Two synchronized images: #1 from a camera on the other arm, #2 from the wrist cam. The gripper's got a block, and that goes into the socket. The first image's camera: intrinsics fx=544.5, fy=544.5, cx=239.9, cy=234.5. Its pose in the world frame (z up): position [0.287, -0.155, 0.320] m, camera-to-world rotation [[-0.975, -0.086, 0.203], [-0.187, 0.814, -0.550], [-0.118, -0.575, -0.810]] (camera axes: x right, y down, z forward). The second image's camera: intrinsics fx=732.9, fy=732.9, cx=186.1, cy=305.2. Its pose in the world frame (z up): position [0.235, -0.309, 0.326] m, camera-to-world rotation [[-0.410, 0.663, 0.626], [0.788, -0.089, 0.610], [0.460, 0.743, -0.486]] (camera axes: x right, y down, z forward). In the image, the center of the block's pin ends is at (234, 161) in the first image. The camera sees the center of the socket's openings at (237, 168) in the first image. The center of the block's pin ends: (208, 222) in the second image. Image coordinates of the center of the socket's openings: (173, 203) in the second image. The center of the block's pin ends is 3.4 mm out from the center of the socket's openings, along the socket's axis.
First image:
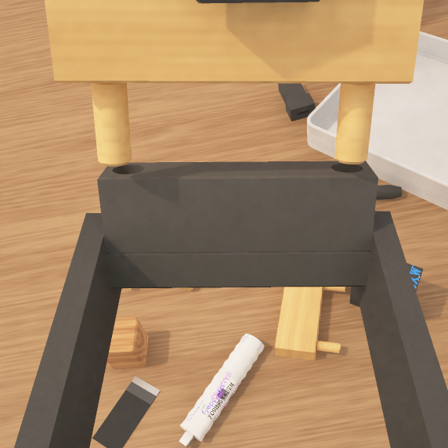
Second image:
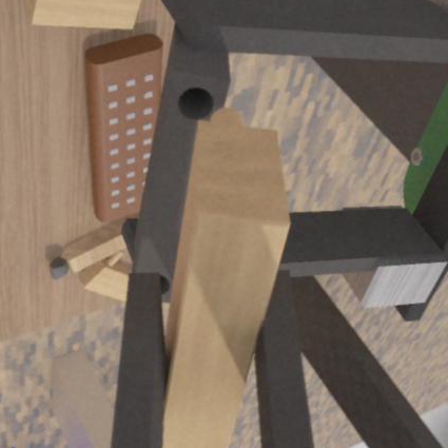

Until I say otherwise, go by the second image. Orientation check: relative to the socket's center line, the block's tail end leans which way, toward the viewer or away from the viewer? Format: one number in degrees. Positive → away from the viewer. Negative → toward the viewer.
-1
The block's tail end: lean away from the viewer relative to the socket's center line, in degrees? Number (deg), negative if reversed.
-1
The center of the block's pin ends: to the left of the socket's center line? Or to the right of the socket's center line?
Right
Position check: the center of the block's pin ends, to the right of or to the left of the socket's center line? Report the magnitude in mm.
7 mm right
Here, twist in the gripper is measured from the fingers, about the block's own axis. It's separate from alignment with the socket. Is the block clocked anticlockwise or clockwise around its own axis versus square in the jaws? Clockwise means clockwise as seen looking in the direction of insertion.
Clockwise
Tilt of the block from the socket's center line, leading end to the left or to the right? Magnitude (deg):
1 degree right
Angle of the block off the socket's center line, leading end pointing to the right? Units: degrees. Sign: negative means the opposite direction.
1
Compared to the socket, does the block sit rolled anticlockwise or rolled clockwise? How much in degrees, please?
4 degrees anticlockwise
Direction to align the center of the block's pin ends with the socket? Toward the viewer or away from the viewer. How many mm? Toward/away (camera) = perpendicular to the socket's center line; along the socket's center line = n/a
2 mm toward
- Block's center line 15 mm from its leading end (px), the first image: (235, 75)
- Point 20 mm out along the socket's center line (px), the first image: (237, 61)
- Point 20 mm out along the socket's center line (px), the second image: (170, 271)
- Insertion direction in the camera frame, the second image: [0.01, -0.68, 0.73]
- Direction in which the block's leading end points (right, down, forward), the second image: [0.02, -0.67, 0.74]
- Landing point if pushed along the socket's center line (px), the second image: (208, 211)
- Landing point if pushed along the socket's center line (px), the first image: (234, 179)
